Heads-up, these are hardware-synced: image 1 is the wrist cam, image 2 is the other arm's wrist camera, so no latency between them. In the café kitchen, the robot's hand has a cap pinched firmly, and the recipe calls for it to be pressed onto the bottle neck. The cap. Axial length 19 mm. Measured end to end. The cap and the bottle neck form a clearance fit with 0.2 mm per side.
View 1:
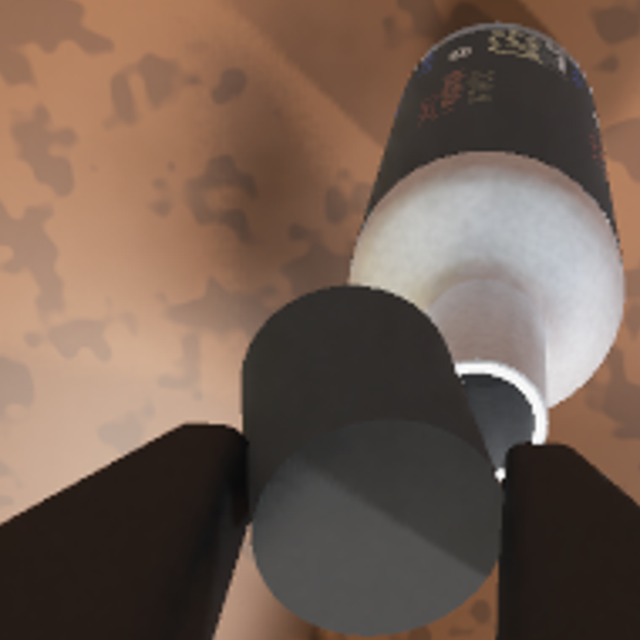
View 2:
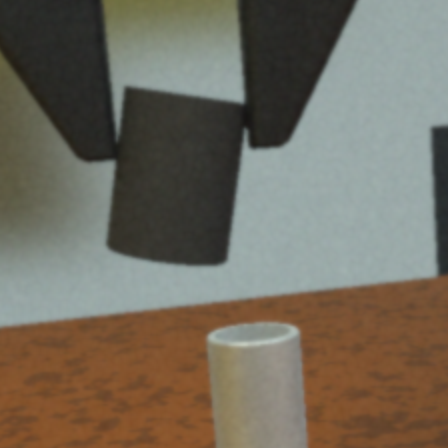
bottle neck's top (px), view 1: (478, 424)
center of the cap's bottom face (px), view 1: (347, 382)
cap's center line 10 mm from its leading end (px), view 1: (363, 453)
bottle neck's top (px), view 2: (252, 332)
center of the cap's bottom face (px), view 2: (166, 254)
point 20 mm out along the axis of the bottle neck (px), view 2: (239, 160)
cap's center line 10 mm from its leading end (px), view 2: (177, 172)
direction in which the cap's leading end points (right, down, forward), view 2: [-0.14, 0.97, 0.18]
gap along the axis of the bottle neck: 9 mm
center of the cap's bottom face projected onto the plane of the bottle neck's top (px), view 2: (173, 327)
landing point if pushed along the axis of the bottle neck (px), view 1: (361, 329)
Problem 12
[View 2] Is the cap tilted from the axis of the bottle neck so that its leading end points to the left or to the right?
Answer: left
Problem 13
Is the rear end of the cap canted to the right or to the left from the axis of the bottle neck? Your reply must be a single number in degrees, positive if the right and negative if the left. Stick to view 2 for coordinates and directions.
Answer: 12
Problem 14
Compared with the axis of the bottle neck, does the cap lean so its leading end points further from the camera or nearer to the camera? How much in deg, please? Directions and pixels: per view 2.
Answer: 0°
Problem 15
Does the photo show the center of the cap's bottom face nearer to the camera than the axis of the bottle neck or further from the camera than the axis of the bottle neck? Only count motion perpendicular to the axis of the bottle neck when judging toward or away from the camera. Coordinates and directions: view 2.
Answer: further
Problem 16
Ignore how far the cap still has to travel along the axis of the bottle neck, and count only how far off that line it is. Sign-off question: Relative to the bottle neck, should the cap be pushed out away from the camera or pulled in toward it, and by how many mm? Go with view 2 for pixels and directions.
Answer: In toward the camera, 7 mm
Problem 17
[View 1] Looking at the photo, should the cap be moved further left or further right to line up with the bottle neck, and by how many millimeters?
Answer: Further right, 10 mm
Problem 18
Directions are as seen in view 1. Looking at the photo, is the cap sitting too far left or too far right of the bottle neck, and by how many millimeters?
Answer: Too far left, 10 mm
